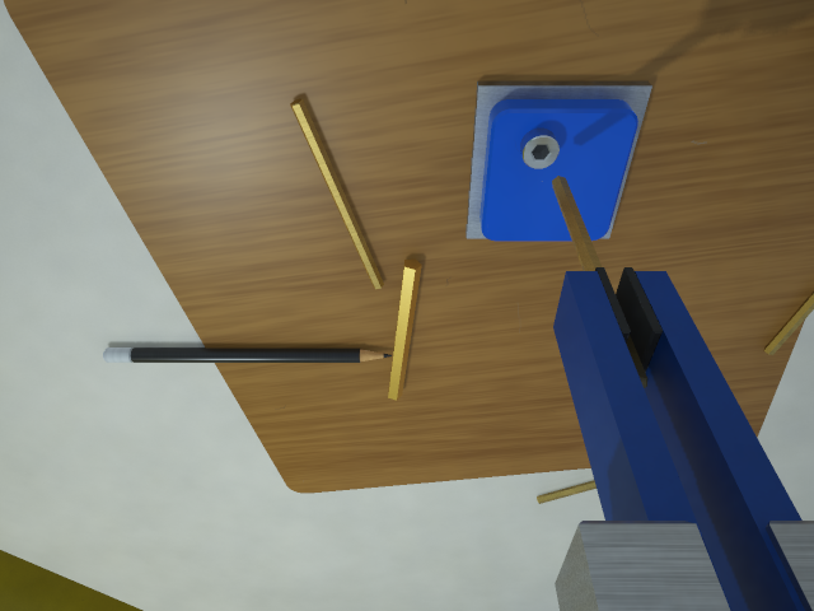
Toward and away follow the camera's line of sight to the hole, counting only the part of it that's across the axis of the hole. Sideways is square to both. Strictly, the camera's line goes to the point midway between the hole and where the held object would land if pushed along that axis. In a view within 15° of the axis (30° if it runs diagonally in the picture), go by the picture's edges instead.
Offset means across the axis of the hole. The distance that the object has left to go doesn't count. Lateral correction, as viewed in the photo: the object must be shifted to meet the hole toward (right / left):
Left

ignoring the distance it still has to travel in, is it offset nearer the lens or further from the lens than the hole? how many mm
further from the lens, 7 mm

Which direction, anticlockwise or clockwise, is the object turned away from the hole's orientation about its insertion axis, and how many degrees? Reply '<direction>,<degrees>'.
clockwise,15.5
